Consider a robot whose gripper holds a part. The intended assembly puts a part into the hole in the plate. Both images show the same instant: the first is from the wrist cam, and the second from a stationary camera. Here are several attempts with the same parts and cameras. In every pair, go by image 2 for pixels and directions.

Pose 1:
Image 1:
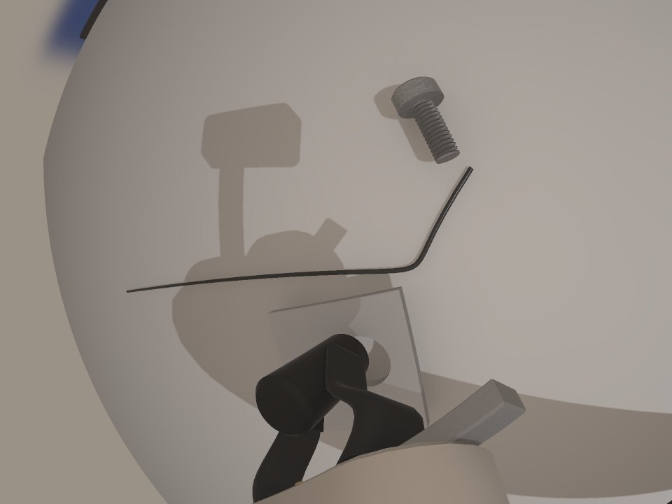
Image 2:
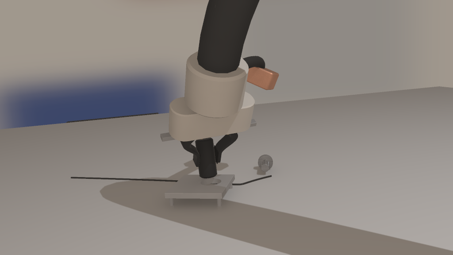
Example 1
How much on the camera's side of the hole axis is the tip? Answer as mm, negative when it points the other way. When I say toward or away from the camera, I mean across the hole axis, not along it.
-7.3
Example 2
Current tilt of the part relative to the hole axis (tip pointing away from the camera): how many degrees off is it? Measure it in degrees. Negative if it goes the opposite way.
-4
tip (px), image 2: (208, 176)
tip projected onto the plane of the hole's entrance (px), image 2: (208, 180)

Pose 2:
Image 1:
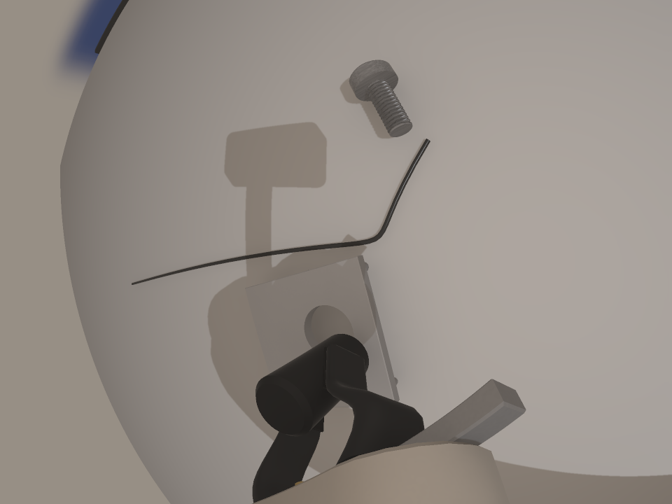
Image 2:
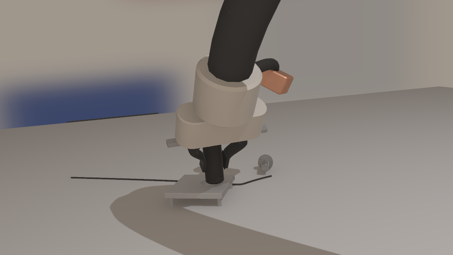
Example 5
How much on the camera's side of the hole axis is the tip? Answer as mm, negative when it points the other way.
+13.8
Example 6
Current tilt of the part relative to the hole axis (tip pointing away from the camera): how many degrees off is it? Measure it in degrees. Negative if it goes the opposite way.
0
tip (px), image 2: (215, 181)
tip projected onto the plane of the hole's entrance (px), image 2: (215, 184)
